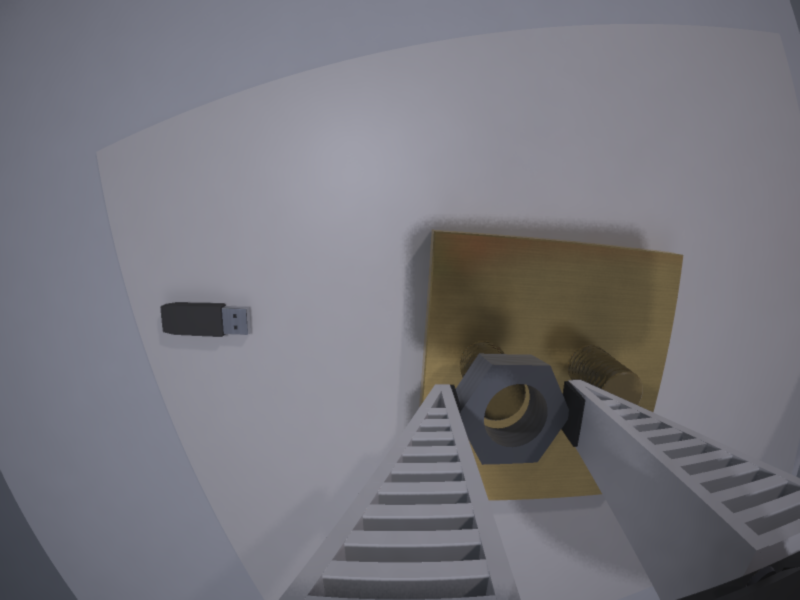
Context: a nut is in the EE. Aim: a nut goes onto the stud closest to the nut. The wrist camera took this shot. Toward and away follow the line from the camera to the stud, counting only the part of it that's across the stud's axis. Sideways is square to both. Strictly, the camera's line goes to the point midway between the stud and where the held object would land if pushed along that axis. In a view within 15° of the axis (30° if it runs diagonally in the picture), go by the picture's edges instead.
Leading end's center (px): (501, 400)
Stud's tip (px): (499, 396)
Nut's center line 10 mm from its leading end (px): (509, 409)
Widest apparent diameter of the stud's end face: 52 px
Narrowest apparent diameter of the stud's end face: 45 px
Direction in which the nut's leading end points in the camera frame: [-0.06, -0.08, 1.00]
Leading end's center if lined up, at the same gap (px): (501, 400)
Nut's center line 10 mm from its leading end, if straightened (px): (507, 413)
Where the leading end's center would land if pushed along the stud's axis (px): (499, 396)
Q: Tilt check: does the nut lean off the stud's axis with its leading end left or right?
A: Left
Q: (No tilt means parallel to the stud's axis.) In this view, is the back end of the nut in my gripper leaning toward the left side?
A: No
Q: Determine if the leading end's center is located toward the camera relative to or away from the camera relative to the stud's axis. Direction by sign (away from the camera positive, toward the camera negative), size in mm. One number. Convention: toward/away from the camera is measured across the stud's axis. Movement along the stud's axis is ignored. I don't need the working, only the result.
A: -0.1
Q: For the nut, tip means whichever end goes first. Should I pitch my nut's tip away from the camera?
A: No.
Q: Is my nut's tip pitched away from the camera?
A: Yes.
